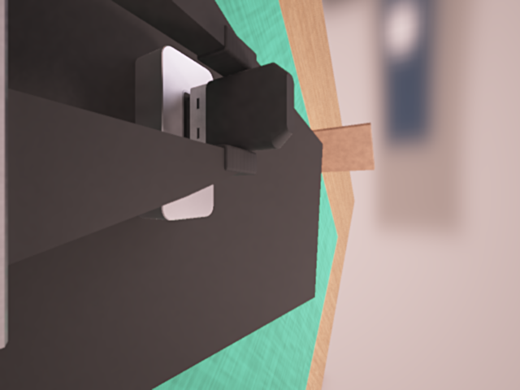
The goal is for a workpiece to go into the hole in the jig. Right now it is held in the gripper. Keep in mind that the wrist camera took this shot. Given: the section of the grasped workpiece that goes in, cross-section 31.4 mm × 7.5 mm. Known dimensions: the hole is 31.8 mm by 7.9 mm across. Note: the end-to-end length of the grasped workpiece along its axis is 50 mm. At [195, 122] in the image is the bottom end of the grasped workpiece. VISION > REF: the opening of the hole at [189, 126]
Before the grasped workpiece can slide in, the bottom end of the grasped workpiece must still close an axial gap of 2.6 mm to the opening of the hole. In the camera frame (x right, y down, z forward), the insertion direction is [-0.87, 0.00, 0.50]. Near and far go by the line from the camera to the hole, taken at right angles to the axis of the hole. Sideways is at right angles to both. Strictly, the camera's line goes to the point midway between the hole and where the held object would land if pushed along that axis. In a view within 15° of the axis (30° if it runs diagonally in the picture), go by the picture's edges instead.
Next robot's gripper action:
Shift the workpiece 1.5 mm toward the bottom of the picture and 1.9 mm toward the viewer. Then push it straight in.
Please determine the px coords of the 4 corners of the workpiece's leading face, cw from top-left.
[189, 86], [201, 92], [201, 155], [189, 153]
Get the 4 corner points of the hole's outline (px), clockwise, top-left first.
[183, 91], [195, 96], [195, 160], [183, 158]
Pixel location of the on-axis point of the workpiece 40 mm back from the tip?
[268, 107]
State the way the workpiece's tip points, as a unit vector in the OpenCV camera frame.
[-0.87, 0.00, 0.50]
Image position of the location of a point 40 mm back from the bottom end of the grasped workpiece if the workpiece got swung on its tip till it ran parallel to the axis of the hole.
[268, 107]
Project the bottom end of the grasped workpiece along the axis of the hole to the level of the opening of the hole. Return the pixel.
[191, 122]
